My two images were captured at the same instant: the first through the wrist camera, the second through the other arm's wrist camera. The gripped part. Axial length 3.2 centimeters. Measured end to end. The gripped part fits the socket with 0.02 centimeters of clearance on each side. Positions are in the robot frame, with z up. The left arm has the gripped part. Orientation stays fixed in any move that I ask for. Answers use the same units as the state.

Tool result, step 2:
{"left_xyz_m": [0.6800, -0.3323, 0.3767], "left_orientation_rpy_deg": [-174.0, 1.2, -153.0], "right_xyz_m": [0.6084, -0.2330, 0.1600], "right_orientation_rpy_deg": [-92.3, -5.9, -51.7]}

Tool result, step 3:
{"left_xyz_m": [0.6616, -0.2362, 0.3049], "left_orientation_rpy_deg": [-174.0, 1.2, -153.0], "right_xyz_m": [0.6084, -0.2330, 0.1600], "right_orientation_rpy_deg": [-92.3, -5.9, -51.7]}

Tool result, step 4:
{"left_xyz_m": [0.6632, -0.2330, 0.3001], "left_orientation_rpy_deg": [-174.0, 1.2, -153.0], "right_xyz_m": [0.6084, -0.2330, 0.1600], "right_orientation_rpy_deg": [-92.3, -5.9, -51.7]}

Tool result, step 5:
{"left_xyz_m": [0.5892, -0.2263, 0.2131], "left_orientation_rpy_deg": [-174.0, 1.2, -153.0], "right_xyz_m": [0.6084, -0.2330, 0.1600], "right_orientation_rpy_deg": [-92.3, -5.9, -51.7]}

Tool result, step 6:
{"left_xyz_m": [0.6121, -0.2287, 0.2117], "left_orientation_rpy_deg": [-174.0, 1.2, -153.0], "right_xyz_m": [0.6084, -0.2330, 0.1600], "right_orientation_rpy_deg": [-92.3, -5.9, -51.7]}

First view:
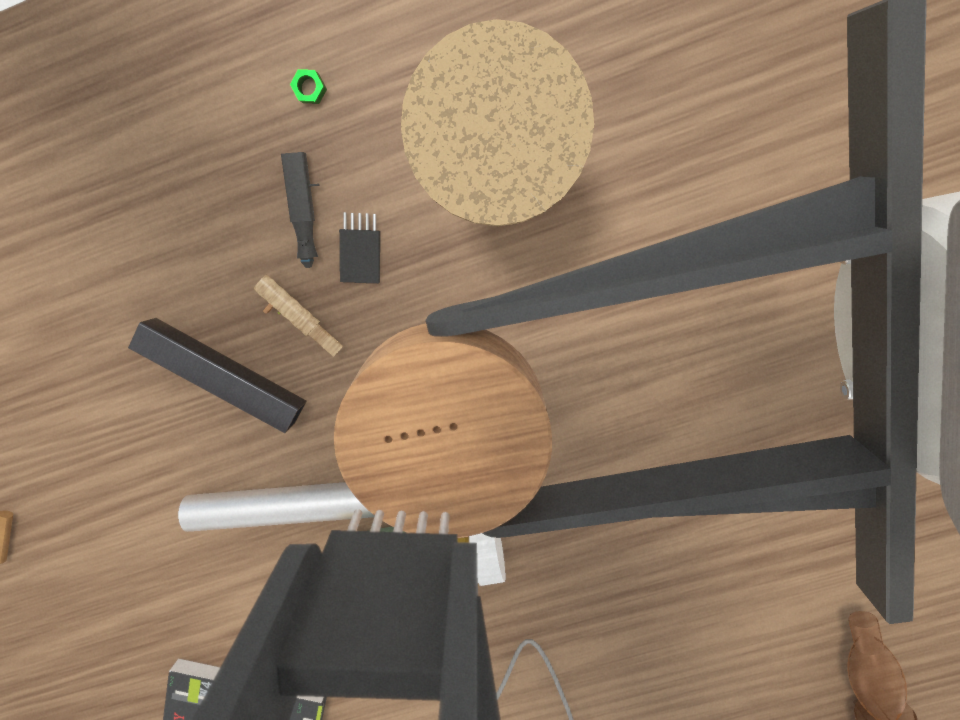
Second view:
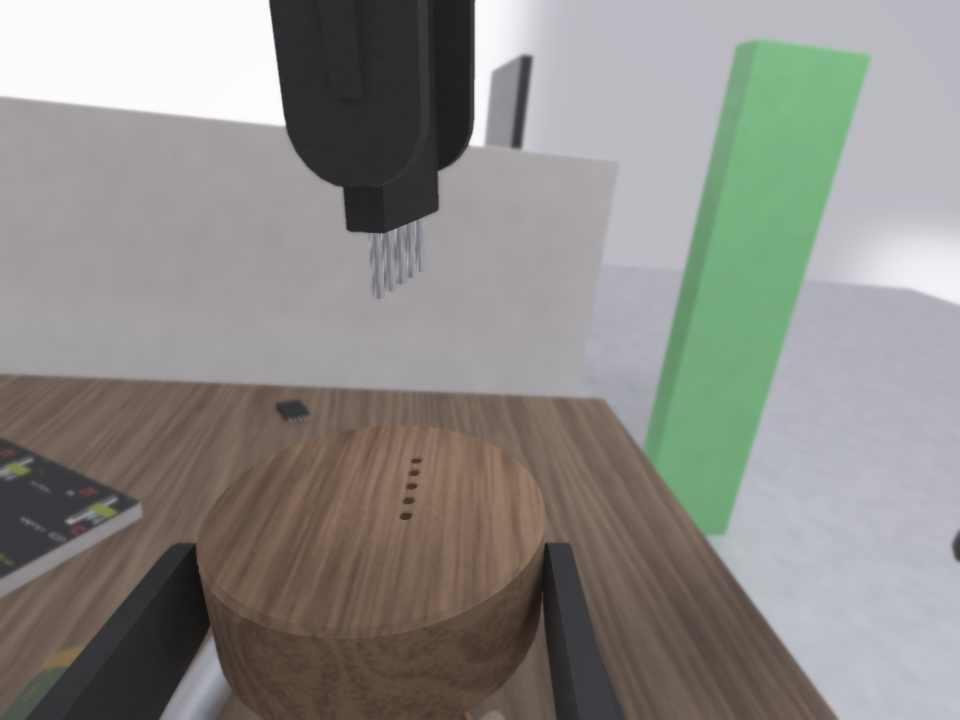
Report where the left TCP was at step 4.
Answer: [0.6632, -0.2330, 0.3001]
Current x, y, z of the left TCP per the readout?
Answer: [0.6121, -0.2287, 0.2117]
